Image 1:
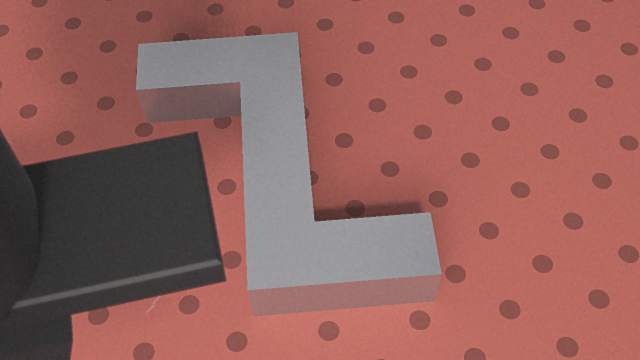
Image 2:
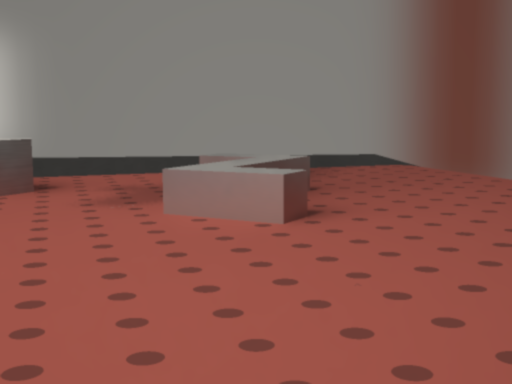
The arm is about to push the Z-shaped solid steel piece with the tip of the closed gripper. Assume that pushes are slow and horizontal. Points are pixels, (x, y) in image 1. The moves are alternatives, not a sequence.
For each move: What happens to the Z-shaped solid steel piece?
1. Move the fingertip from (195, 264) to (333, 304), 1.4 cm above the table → It slides, and turns counterclockwise by about 20° (seen from above).
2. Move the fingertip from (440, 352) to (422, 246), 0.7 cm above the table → It slides, and turns counterclockwise by about 10° (seen from above).
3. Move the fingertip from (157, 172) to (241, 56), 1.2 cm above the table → It slides, and turns clockwise by about 20° (seen from above).
